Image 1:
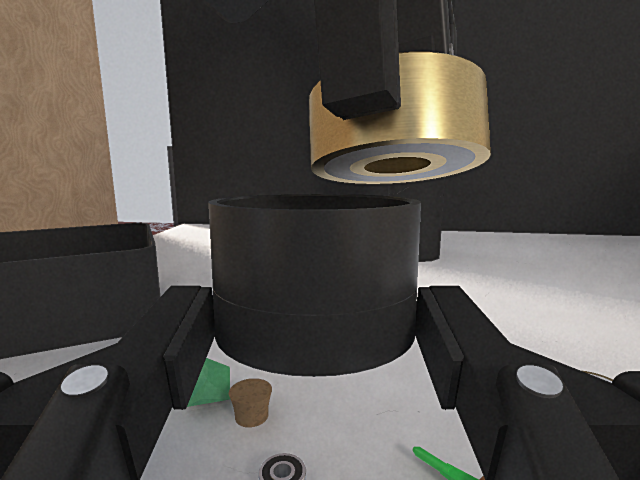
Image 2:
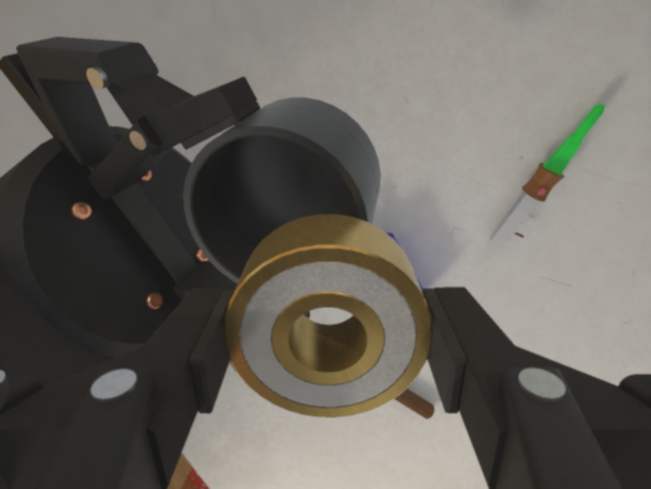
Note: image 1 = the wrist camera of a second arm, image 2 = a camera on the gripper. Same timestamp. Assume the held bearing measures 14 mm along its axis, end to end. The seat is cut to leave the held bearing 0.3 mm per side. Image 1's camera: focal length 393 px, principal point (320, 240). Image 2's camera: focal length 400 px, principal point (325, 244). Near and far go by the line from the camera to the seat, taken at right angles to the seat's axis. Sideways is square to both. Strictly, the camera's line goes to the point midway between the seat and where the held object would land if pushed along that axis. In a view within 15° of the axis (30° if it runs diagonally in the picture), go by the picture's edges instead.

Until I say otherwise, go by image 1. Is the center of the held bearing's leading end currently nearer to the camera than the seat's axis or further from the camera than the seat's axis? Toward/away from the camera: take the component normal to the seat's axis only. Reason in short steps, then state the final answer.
Image 1: leading end at (397, 165), seat at (315, 200)
Image 2: leading end at (328, 296), seat at (272, 222)
Let g be the gap along the axis, d the offset away from image 1's camera, and s the offset to the right in image 1
s ≈ 14.9 mm
In image 1 it looks 6.5 mm out along the axis: 1.0 g + 0.07 d - 0.01 s = 6.5
In image 2 it looks 5.5 mm out along the axis: 0.57 g - 0.68 d + 0.46 s = 5.5
Solving: g = 6.1 mm, d = 7.1 mm
Answer: Further
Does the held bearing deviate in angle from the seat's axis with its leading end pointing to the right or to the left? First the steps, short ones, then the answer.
Leading end at (397, 165)
10 mm back along its center line: (394, 114)
If it were straight, that would be at (398, 111)
The difference has a component of 2.8 px to the left
At about 5.36 px/mm, that's 2.8 / 5.36 = 0.5 mm
Its rear end leans asin(0.5 / 10) = 3° that way, so its leading end points to the right
Answer: Right
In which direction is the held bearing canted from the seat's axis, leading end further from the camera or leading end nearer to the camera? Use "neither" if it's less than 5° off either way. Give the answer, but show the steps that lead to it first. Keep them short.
If it were straight, the held bearing would be seen about 91° from end-on
It's seen about 104° from end-on
Its rear end leans 104 - 91 = 13° further from the camera, so its leading end points nearer to the camera
Answer: Nearer
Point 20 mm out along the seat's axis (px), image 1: (314, 82)
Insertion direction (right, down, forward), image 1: [0.00, 0.98, 0.18]
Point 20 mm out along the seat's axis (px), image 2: (229, 284)
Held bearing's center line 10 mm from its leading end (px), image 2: (328, 328)
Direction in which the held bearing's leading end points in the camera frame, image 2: [0.01, -0.40, 0.92]
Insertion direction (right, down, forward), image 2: [0.21, -0.51, 0.83]
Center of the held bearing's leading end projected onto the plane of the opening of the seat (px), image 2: (334, 278)
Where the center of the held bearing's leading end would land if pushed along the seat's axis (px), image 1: (395, 197)
